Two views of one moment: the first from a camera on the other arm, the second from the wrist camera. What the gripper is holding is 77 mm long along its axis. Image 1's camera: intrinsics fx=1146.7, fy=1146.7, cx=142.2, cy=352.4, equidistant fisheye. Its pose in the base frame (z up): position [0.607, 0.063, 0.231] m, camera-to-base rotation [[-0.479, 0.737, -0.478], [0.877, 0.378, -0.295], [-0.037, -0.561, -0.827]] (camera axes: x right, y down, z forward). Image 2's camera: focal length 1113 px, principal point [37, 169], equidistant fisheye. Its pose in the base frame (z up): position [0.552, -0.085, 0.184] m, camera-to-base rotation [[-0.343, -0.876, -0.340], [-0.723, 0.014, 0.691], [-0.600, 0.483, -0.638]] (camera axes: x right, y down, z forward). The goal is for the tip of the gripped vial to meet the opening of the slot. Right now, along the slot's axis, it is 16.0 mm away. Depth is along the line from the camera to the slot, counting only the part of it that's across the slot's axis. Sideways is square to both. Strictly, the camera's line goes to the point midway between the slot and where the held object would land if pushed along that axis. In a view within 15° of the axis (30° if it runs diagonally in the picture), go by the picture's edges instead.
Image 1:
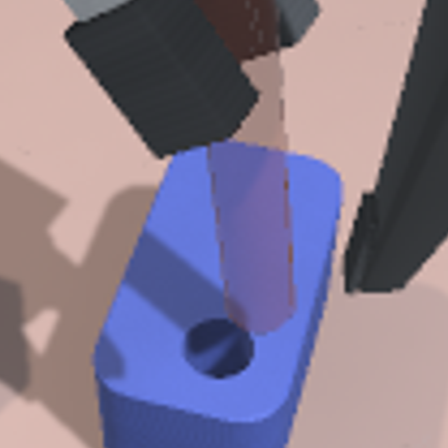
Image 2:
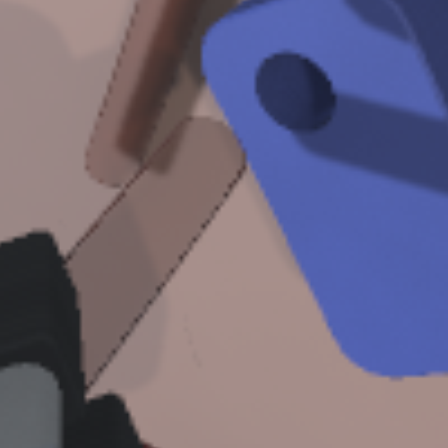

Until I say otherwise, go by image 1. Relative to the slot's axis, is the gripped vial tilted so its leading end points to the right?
Yes
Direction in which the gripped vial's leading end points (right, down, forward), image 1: [0.13, 0.63, 0.77]
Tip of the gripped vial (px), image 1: [261, 309]
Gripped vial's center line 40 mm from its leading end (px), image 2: [94, 298]

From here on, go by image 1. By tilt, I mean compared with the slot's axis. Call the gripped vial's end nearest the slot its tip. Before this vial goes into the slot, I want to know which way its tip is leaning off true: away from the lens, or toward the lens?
Toward the lens

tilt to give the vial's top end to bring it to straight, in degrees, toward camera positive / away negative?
+4°
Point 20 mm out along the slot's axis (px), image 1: [220, 288]
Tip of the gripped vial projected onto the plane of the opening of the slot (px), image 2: [257, 104]
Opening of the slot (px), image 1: [218, 348]
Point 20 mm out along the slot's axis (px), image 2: [237, 150]
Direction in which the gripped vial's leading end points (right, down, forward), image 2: [0.49, -0.50, 0.71]
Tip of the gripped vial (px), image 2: [210, 149]
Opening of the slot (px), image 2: [294, 93]
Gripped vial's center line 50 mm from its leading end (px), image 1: [242, 103]

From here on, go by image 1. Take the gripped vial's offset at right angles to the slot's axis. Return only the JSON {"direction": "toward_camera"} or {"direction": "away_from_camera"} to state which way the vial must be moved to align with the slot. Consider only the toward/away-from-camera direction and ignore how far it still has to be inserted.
{"direction": "away_from_camera"}
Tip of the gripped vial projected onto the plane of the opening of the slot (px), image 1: [257, 356]
